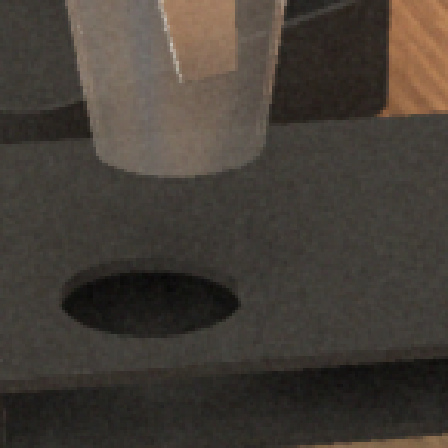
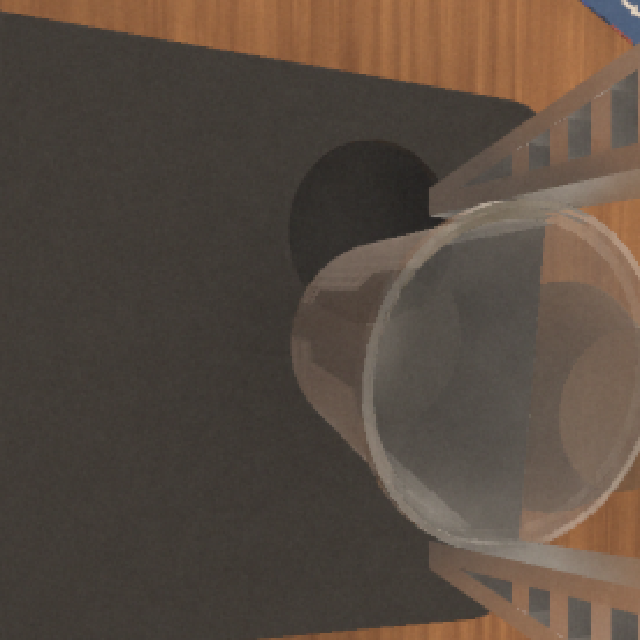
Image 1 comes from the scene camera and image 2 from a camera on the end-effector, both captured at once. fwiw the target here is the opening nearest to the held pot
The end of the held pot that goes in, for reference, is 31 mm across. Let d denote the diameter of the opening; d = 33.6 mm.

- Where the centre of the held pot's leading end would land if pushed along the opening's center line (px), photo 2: (324, 331)
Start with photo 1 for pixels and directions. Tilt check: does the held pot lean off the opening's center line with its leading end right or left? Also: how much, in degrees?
Right, 0.7°
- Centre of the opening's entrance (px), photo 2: (374, 233)
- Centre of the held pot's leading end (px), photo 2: (380, 339)
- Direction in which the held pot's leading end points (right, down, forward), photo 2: [-0.44, -0.16, 0.88]
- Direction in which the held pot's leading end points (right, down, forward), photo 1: [0.03, 0.92, 0.39]
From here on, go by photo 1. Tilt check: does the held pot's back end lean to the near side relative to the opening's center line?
No
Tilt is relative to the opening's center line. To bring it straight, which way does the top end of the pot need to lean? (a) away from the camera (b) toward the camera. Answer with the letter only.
b
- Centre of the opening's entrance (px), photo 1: (150, 296)
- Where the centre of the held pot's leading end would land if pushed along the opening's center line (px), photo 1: (179, 250)
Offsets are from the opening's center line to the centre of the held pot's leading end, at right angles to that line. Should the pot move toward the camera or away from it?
toward
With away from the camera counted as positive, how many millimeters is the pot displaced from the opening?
19.3 mm
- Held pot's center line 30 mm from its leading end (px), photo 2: (482, 368)
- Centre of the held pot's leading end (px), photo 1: (179, 146)
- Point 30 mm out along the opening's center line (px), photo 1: (148, 146)
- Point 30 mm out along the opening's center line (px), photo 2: (462, 229)
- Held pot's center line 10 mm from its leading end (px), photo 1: (178, 95)
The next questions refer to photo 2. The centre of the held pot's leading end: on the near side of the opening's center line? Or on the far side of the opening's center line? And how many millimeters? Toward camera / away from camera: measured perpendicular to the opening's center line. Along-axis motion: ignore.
Near side, 9.0 mm
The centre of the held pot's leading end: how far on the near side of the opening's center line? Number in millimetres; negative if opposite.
+9.0
